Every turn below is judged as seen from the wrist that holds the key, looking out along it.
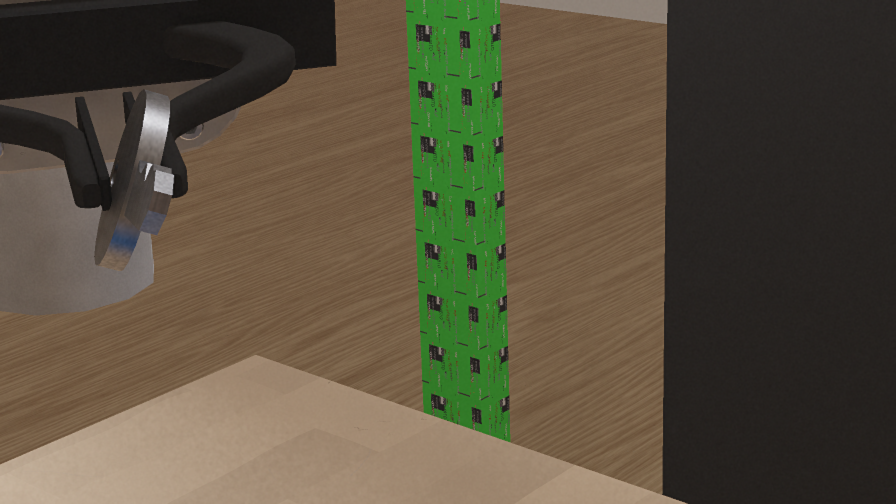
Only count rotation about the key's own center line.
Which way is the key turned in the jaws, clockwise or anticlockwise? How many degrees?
anticlockwise, 22 degrees
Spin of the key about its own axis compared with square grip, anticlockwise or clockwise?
anticlockwise
